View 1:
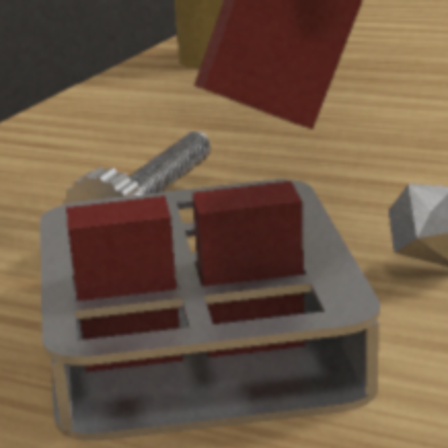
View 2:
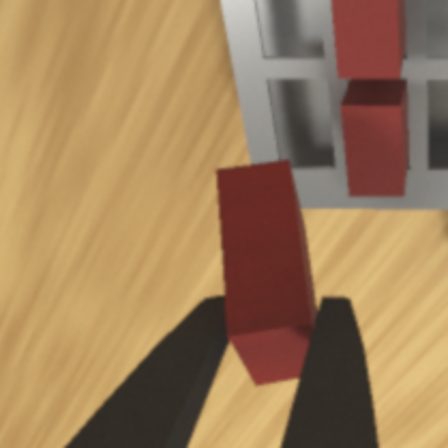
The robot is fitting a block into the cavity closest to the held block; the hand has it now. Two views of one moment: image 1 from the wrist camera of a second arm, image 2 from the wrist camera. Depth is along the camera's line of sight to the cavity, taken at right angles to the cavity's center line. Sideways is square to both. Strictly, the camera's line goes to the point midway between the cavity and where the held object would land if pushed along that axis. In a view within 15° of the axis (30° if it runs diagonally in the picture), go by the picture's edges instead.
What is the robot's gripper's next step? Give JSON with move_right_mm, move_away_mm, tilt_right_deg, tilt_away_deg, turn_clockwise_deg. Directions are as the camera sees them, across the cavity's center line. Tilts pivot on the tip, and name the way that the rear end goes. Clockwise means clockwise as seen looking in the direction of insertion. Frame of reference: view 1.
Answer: {"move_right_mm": 0.9, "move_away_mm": 0.5, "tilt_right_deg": -24, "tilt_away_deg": -18, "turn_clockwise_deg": 0}
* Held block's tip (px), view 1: [252, 107]
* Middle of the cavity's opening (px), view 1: [263, 303]
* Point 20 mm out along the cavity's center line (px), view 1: [260, 230]
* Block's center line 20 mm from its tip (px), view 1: [284, 21]
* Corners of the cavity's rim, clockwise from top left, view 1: [203, 295], [311, 283], [325, 311], [212, 325]
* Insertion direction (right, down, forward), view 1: [0.10, 0.83, 0.55]
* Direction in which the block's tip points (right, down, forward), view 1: [-0.33, 0.89, 0.30]
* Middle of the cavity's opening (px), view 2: [302, 126]
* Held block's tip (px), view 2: [264, 200]
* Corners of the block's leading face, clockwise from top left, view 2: [215, 168], [289, 158], [305, 226], [242, 236]
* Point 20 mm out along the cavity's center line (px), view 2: [290, 152]
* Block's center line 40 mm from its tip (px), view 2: [280, 347]
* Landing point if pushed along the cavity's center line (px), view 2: [301, 122]
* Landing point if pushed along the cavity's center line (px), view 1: [259, 304]
